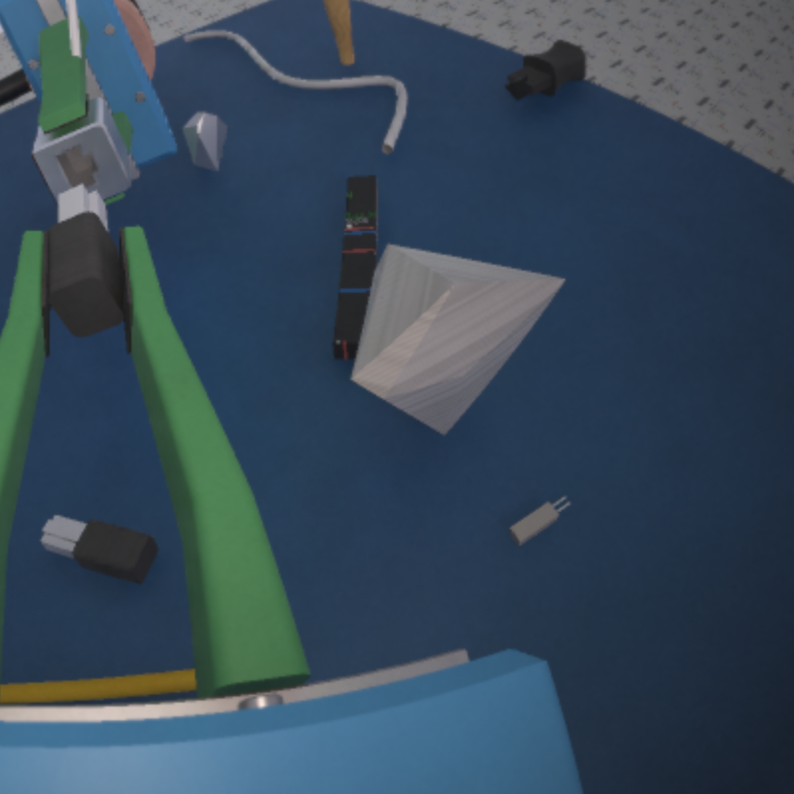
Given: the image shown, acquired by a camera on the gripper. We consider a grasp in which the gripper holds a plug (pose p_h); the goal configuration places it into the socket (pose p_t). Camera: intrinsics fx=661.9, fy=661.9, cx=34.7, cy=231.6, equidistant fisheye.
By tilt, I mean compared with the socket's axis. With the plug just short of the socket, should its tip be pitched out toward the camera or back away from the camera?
Back away from the camera

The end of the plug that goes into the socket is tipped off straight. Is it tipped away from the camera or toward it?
toward

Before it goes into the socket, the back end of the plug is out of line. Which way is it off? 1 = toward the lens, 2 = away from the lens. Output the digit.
2

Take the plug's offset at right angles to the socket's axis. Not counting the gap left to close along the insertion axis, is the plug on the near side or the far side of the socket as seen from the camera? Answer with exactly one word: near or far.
near

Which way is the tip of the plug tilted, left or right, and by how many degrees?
Left, 4 degrees

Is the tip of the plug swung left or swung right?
It's swung left.

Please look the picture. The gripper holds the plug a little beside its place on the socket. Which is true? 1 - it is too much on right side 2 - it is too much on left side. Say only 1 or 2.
1
